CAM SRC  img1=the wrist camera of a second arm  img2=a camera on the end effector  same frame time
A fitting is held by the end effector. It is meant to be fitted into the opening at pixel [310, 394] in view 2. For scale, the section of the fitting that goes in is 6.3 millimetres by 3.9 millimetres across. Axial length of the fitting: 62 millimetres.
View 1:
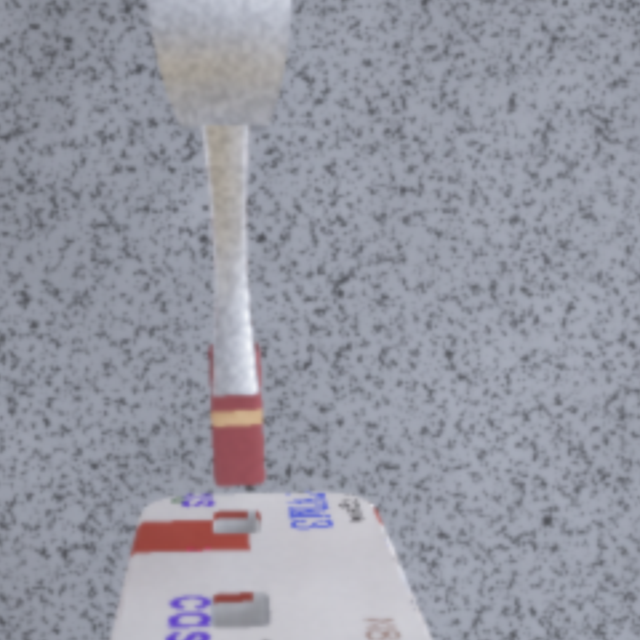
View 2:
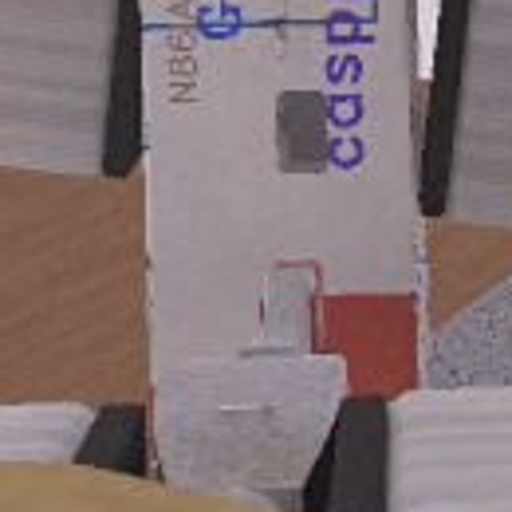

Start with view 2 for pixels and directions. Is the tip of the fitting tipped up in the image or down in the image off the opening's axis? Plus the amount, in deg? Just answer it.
2.2° up

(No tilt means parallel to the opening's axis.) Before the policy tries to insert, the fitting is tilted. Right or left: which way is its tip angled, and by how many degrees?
Left, 2.5 degrees

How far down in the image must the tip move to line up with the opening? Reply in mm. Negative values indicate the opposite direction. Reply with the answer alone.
8.5

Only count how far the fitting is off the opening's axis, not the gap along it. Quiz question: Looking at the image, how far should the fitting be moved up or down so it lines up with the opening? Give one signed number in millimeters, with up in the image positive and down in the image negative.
-8.5 mm
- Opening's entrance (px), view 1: (237, 521)
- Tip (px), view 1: (239, 476)
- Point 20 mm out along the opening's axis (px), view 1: (237, 291)
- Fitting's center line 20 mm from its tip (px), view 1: (228, 221)
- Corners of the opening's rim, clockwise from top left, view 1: (213, 511), (260, 510), (262, 532), (213, 534)
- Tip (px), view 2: (297, 302)
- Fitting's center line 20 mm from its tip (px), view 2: (278, 384)
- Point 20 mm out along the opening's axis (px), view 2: (281, 476)
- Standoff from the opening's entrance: 6.3 mm
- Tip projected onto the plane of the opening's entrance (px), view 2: (305, 284)
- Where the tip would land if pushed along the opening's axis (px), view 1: (239, 553)
